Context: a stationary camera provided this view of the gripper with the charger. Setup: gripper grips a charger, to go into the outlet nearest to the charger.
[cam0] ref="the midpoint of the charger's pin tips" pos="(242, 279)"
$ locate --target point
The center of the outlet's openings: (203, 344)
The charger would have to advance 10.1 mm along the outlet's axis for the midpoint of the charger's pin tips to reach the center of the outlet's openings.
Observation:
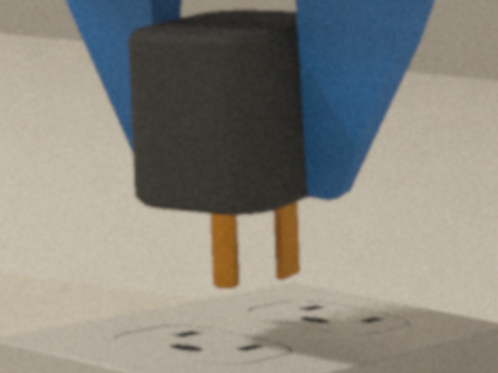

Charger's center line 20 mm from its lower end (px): (238, 169)
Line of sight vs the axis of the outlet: 79 deg
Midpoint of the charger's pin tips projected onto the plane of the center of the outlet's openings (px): (237, 335)
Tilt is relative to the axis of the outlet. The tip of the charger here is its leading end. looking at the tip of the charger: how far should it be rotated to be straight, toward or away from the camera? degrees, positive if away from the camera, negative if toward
-4°
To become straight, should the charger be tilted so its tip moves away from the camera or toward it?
It should be tilted so its tip moves toward the camera.
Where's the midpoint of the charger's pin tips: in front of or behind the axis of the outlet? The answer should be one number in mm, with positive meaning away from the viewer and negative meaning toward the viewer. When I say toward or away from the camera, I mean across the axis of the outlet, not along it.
11.6
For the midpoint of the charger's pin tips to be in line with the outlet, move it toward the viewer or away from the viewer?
Toward
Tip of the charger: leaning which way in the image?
Right
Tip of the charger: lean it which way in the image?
Left
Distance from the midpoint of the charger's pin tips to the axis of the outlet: 12.9 mm
